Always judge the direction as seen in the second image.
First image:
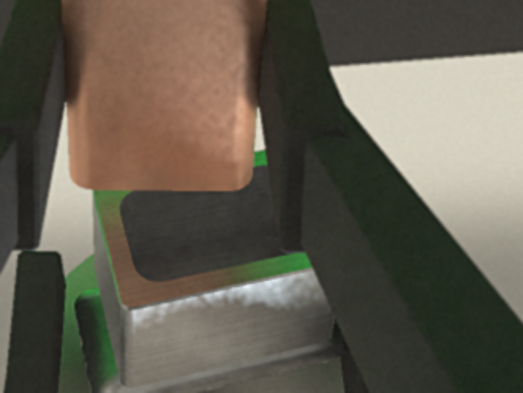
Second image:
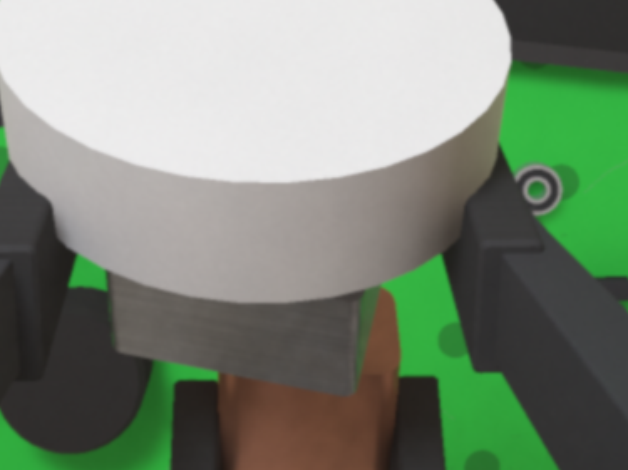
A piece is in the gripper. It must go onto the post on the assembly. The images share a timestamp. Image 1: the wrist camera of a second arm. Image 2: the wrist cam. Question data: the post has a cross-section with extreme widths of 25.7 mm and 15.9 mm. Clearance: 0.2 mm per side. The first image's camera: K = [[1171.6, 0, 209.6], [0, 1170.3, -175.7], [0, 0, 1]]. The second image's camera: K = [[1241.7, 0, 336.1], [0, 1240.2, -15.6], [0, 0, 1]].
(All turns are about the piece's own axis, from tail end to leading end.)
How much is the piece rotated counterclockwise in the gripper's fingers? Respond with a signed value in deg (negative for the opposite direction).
-14
